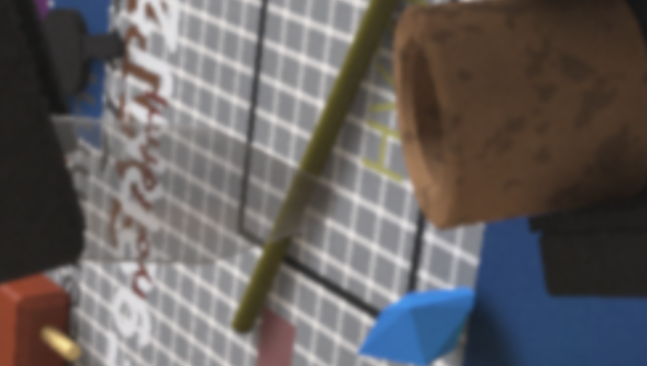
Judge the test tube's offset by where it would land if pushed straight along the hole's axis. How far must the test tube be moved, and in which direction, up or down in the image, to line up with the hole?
6.5 mm up

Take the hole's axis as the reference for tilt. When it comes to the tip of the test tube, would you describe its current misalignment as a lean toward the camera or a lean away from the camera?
Away

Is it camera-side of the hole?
No.

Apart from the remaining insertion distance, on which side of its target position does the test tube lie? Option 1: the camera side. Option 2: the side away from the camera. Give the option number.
2

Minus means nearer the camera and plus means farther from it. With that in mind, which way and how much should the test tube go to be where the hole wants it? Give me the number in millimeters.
-1.9 mm

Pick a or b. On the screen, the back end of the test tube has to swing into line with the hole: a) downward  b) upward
a

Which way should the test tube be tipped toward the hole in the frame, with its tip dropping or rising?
rising

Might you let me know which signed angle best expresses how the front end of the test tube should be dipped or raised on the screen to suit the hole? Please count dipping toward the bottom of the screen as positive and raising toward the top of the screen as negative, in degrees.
-12°
